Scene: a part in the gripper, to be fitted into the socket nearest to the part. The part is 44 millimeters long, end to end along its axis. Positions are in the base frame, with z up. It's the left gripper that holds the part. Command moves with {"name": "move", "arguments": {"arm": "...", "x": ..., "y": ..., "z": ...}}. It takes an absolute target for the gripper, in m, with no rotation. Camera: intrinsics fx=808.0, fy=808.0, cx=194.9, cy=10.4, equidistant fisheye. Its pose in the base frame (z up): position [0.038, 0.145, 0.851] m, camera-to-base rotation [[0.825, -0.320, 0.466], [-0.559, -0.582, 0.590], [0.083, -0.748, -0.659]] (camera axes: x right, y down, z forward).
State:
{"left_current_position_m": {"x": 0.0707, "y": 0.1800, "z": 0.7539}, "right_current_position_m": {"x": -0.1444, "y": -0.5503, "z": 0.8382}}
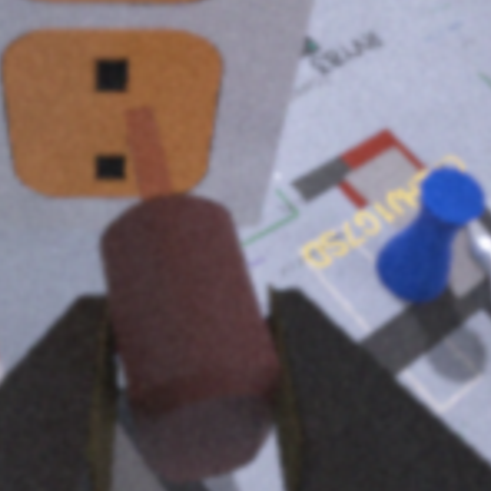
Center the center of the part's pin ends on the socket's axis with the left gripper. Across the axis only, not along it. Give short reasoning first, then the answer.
Now at {"x": 0.0707, "y": 0.1800, "z": 0.7539}
Move by {"x": -0.0042, "y": 0.0024, "z": 0.0000}
x: 0.0707 - 0.0042 = 0.0665
y: 0.1800 + 0.0024 = 0.1824
z: 0.7539 + 0.0000 = 0.7539
Final answer: {"name": "move", "arguments": {"arm": "left", "x": 0.0665, "y": 0.1824, "z": 0.7539}}
